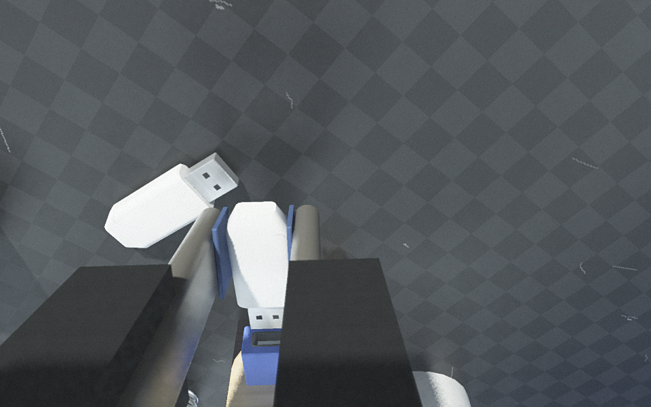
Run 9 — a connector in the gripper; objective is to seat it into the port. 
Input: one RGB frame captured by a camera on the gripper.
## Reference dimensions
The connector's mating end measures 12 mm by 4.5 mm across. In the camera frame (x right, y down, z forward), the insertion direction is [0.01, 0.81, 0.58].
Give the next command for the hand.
It's lined up and straight, so push it straight in.

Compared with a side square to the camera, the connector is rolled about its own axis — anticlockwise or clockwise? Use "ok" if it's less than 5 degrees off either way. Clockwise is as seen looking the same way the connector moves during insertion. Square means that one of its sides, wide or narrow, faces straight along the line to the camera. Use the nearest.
clockwise
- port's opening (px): (271, 338)
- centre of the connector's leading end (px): (269, 323)
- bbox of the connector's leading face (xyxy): [250, 317, 287, 329]
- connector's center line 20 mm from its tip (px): (264, 279)
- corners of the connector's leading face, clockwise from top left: (251, 319), (287, 317), (287, 328), (250, 329)
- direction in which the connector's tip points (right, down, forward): [0.01, 0.81, 0.58]
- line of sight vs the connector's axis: 41 degrees
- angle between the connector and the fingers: 73 degrees
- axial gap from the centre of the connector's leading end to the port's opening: 7.6 mm
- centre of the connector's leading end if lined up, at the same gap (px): (270, 323)
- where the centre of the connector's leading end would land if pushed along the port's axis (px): (271, 338)
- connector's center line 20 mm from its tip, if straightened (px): (264, 279)
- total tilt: 0 degrees
